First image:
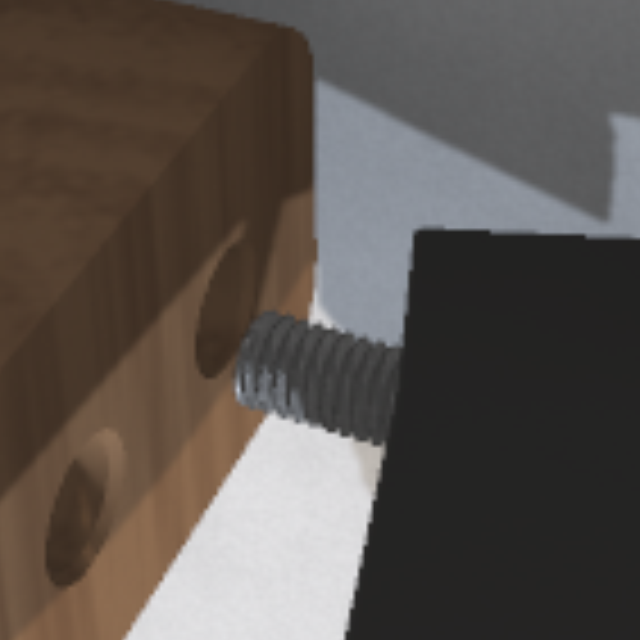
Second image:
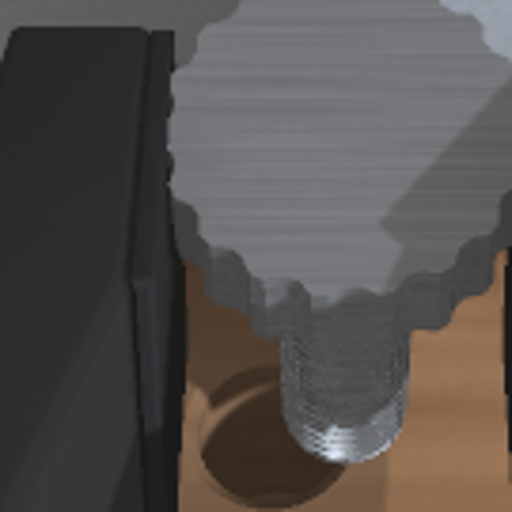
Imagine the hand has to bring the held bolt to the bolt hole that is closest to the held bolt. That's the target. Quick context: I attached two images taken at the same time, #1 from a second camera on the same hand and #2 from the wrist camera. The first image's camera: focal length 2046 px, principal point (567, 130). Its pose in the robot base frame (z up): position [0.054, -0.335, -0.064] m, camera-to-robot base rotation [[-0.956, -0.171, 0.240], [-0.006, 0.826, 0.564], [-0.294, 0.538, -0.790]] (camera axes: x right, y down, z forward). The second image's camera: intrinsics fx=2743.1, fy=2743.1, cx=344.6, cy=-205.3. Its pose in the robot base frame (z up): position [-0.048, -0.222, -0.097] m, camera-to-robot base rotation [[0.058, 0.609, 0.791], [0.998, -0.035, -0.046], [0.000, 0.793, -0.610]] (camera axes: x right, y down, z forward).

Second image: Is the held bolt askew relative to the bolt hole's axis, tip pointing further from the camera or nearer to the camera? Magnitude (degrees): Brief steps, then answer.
If it were straight, the held bolt would be seen about 25° from end-on
It's seen about 23° from end-on
Its back end leans 25 - 23 = 2° nearer to the camera, so its tip points further from the camera
=> further, 2°

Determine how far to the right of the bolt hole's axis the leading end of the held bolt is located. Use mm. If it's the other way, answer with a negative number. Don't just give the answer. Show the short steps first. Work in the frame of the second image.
Tip at (345, 406), bolt hole at (270, 427)
Gap along the axis ≈ 1.9 mm
Pushed straight in, it lands at (345, 419)
Its miss has a component of 74.7 px to the right
Scale that way ≈ 15.76 px/mm
Offset = 74.7 / 15.76 = 4.7 mm
=> 4.7
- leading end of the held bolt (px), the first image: (254, 357)
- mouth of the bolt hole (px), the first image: (227, 308)
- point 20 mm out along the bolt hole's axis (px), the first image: (476, 372)
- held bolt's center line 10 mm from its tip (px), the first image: (373, 391)
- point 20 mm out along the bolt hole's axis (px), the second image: (263, 279)
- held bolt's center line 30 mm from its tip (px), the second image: (344, 187)
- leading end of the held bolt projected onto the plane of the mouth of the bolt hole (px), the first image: (232, 351)
